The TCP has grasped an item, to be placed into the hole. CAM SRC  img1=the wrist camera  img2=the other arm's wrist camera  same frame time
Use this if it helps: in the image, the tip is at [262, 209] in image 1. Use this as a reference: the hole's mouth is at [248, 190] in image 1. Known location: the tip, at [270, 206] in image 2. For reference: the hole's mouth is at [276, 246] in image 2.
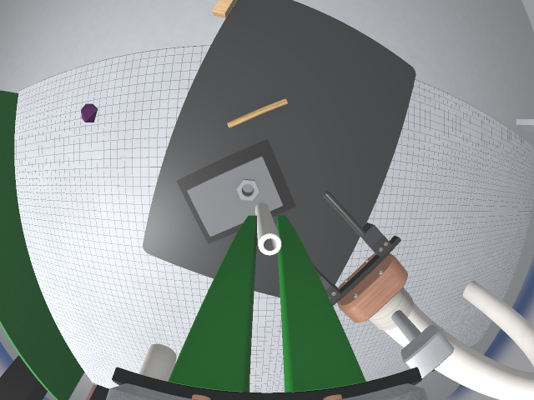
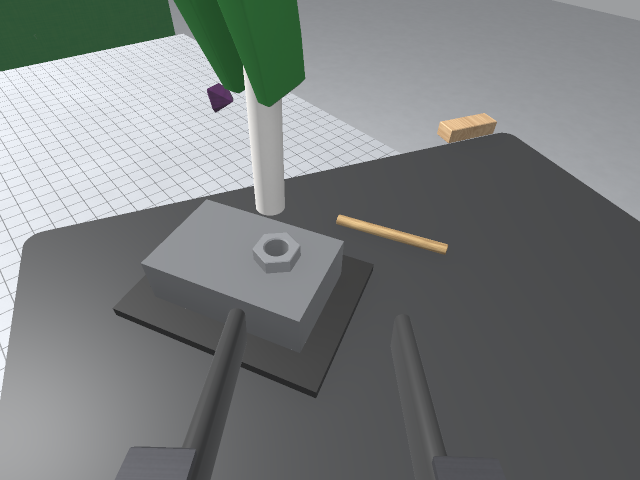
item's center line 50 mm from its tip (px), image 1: [265, 225]
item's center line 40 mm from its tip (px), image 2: [264, 112]
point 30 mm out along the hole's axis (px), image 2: [272, 199]
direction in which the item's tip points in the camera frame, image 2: [-0.05, 0.73, 0.68]
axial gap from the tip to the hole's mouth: 38.6 mm
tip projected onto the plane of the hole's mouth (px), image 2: [275, 269]
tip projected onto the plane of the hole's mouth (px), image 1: [259, 200]

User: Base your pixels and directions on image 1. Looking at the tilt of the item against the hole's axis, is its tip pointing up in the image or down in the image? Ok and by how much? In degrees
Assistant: down, 2°

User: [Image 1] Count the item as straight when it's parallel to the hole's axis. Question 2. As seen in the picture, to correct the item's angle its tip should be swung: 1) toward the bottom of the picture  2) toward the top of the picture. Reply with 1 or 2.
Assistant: 2

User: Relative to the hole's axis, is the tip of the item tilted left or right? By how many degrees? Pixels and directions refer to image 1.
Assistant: right, 1°

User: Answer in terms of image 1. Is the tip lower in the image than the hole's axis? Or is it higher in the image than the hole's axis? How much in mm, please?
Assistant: lower, 10.1 mm

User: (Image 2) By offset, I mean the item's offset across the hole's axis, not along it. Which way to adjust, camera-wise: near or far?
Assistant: Far.

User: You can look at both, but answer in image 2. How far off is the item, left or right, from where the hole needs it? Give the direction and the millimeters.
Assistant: 1.2 mm left

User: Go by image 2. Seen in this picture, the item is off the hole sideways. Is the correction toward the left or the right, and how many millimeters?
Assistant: Toward the right, 1.2 mm
